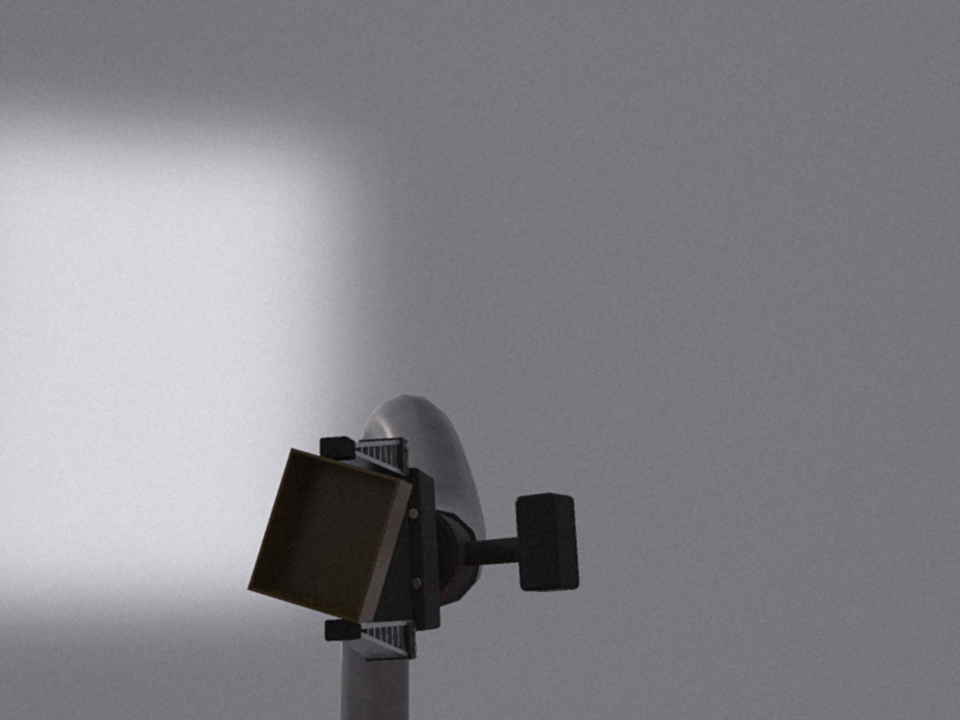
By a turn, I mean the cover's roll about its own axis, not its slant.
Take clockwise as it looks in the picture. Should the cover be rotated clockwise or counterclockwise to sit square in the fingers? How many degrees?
19° counterclockwise
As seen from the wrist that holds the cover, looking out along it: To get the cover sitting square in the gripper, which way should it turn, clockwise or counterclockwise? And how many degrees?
19° clockwise
